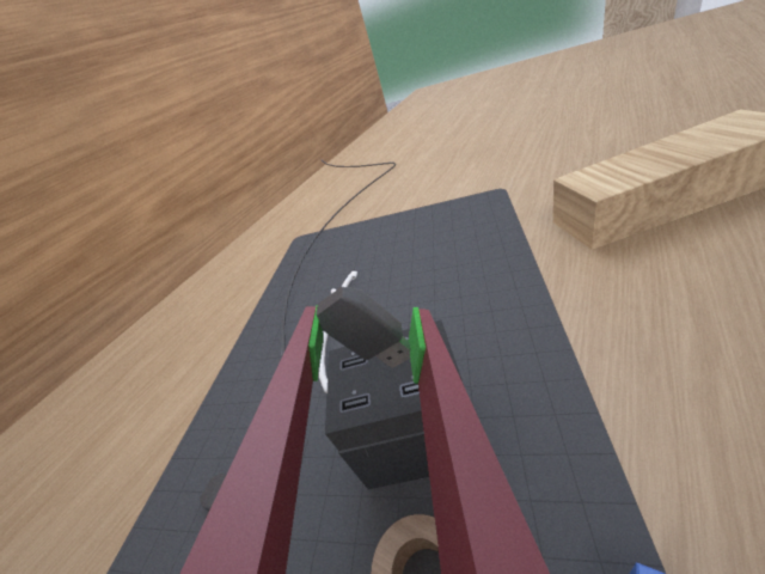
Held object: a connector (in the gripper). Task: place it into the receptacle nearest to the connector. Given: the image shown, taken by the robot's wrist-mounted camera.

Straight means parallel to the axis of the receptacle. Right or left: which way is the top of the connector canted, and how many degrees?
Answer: Left, 23.4 degrees
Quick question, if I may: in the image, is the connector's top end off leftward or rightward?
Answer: It is off 23.4° leftward.
